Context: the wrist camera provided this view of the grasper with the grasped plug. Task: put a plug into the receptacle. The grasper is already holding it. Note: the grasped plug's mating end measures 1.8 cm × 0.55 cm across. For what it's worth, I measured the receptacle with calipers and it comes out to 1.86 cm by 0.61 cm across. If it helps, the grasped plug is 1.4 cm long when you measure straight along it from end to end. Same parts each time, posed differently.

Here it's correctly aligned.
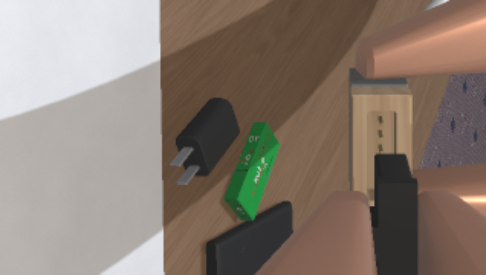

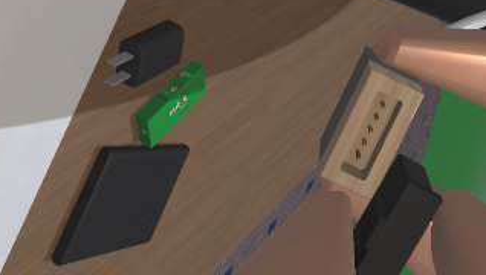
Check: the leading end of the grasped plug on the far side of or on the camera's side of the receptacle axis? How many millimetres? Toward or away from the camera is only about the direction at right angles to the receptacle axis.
Far side, 3.2 mm
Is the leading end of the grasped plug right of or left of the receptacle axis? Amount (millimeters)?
Right, 0.7 mm
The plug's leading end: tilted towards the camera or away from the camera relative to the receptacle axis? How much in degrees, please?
0°
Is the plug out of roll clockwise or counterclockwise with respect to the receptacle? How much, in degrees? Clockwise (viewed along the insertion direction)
Clockwise, 4°
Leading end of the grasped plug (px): [386, 204]
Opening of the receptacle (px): [371, 135]

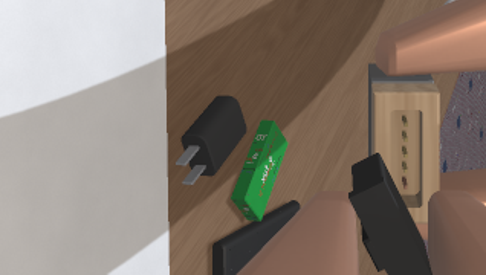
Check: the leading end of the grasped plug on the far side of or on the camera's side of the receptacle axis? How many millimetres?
Far side, 3.0 mm
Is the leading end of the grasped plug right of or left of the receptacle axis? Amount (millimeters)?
Left, 4.9 mm
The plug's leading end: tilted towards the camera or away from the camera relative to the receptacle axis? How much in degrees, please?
0°
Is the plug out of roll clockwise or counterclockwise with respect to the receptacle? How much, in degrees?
Counterclockwise, 26°
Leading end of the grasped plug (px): [387, 204]
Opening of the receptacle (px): [406, 159]

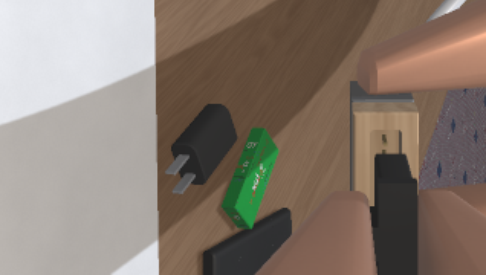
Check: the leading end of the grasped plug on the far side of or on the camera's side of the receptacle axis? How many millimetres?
0.0 mm
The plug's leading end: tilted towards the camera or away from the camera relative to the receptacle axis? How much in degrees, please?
0°
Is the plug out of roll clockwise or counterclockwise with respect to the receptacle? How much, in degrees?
0°
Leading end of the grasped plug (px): [390, 204]
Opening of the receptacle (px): [385, 178]

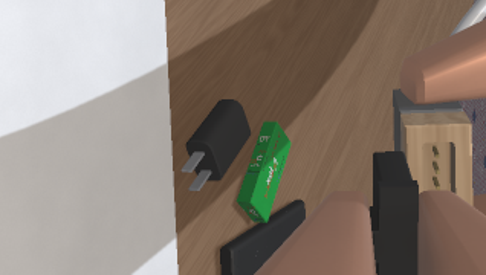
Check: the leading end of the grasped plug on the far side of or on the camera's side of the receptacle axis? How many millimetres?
Camera's side, 4.6 mm
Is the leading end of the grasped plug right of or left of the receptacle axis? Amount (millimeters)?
Left, 9.2 mm
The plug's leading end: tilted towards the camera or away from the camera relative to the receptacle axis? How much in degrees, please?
Towards, 3°
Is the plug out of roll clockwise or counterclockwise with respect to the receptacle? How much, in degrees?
Clockwise, 1°
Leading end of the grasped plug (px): [388, 200]
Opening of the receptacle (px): [439, 191]

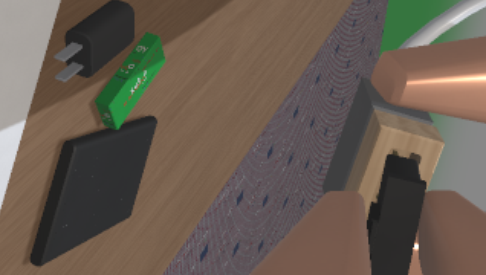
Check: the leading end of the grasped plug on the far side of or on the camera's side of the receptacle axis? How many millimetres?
Camera's side, 0.2 mm
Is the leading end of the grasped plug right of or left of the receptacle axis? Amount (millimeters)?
Left, 0.1 mm
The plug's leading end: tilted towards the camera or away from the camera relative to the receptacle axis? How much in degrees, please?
Away, 13°
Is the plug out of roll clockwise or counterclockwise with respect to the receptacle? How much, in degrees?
Counterclockwise, 7°
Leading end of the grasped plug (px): [391, 207]
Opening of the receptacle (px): [389, 198]

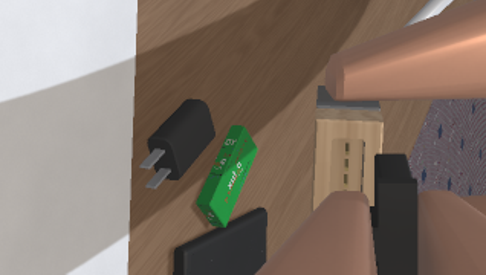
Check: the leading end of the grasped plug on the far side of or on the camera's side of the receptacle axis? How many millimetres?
Far side, 0.9 mm
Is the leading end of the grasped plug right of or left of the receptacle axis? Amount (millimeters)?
Right, 7.5 mm
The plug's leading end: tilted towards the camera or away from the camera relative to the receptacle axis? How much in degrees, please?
0°
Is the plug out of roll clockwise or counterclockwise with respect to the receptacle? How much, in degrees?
Counterclockwise, 3°
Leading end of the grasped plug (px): [390, 204]
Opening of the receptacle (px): [346, 189]

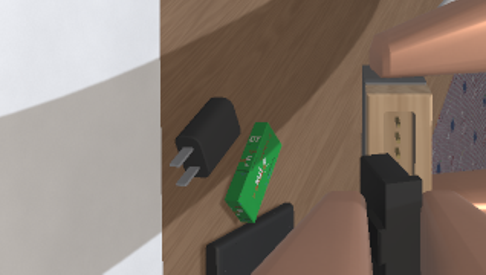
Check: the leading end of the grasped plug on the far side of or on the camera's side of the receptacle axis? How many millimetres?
Far side, 2.2 mm
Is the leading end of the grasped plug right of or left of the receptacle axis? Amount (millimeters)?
Left, 5.9 mm
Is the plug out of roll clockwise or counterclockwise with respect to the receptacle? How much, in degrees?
0°
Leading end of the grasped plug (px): [374, 205]
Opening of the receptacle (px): [399, 160]
